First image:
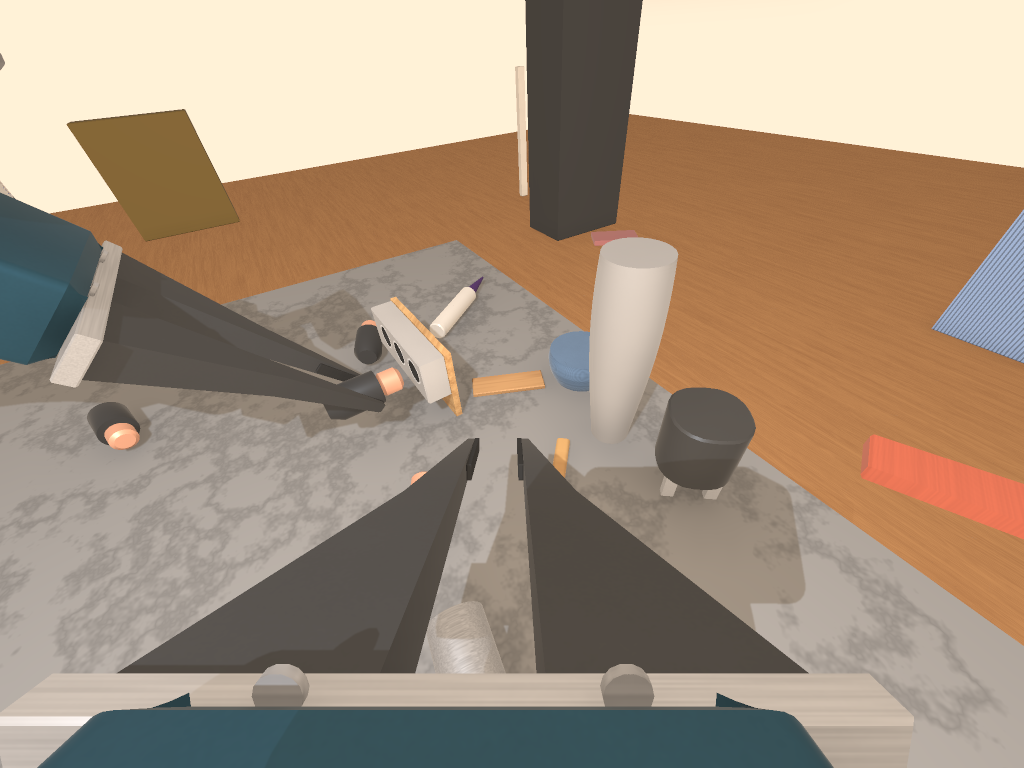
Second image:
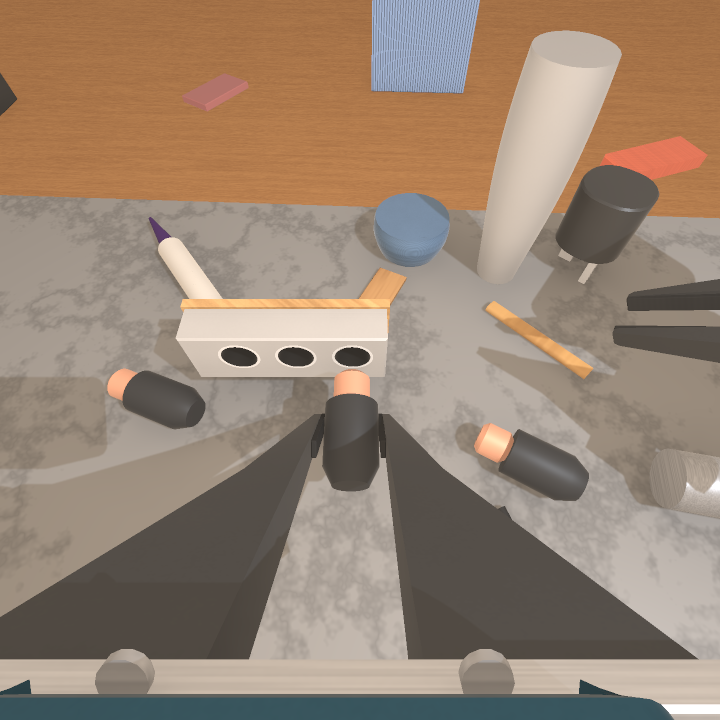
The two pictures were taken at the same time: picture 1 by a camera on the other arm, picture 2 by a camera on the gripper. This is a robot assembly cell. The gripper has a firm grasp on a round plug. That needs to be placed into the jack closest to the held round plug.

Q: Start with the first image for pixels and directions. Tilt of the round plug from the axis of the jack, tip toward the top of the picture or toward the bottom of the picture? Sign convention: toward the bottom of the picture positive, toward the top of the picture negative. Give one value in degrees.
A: 0
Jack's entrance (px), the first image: (413, 371)
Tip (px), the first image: (400, 376)
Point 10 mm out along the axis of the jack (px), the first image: (398, 377)
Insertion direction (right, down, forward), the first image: [0.83, -0.41, 0.39]
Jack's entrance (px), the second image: (352, 357)
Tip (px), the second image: (352, 375)
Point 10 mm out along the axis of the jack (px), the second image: (352, 377)
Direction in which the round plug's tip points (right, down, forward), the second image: [-0.01, -0.84, 0.54]
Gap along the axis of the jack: 9 mm
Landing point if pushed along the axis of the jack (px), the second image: (352, 357)
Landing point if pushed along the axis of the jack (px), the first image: (413, 371)
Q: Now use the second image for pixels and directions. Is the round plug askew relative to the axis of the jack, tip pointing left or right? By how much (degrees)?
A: 0°
